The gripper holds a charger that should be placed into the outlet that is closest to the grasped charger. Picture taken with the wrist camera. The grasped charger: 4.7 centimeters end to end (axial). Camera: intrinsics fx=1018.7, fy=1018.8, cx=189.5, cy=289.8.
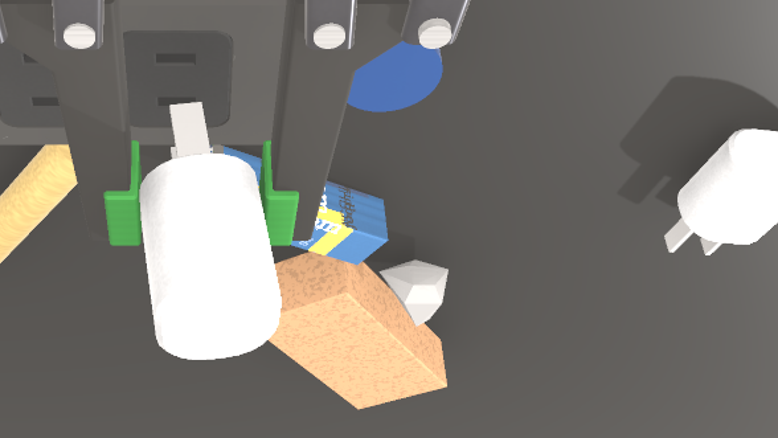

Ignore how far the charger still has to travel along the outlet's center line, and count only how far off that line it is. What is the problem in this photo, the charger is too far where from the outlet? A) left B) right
B

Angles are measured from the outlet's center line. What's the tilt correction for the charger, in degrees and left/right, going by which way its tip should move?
7° right

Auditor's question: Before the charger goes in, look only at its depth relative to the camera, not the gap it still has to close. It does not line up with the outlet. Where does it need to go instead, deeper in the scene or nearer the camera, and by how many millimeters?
Nearer the camera, 3.2 mm
